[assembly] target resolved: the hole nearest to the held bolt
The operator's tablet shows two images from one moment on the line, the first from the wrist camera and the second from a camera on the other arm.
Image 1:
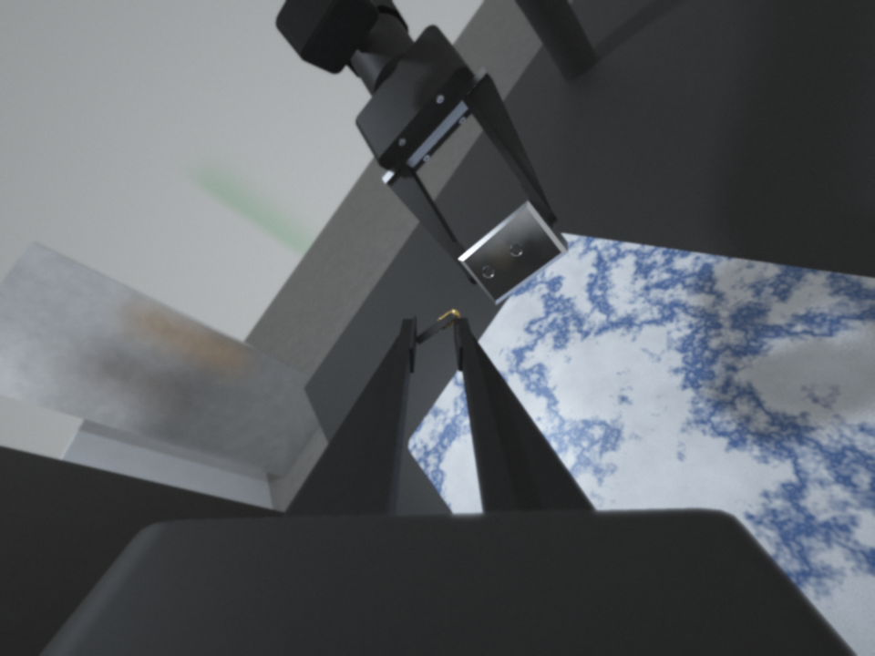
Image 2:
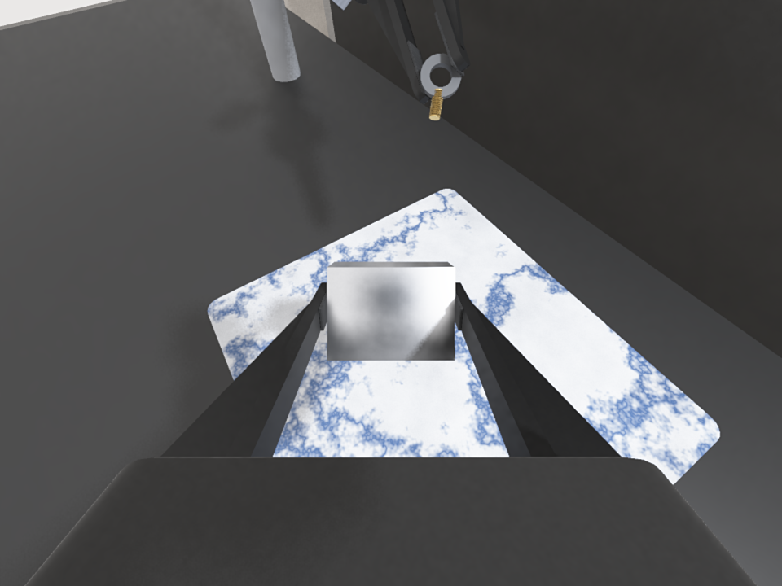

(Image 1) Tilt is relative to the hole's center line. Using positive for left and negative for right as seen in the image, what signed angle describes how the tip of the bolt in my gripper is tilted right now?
-11°
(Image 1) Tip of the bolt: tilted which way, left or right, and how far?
11° to the right
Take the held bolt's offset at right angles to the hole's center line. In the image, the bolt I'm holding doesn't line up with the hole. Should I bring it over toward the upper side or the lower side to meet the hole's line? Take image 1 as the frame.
upper
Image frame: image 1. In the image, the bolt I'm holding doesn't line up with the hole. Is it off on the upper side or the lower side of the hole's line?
lower
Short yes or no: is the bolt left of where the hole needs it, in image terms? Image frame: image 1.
Yes
